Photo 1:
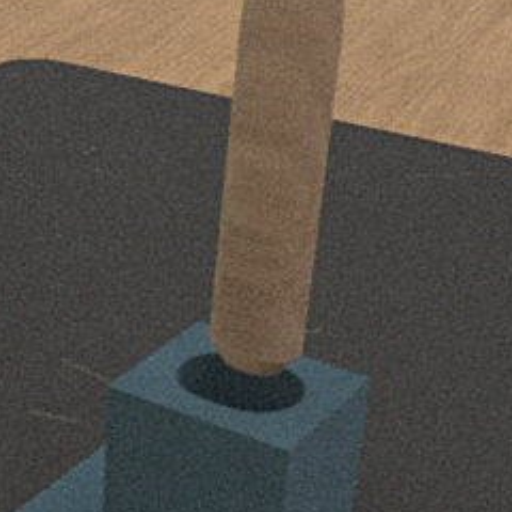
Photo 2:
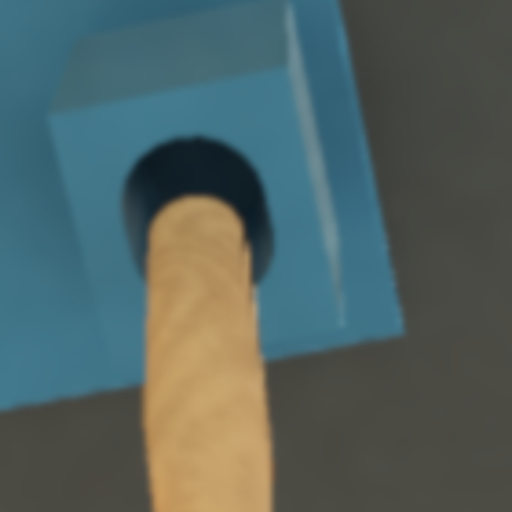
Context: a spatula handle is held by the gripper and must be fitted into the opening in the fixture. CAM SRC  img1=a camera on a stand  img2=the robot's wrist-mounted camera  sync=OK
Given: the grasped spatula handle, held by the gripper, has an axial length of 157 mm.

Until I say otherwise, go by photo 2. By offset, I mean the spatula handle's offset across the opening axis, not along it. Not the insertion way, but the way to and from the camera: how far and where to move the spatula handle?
1.9 mm closer to the camera
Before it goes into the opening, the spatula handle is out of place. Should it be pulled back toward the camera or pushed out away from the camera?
Pulled back
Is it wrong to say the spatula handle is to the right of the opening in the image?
No
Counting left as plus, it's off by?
-0.7 mm
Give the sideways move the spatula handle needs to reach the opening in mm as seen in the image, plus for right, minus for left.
-0.7 mm
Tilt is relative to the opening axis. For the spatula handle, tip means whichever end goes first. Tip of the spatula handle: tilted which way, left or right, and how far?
3° to the left
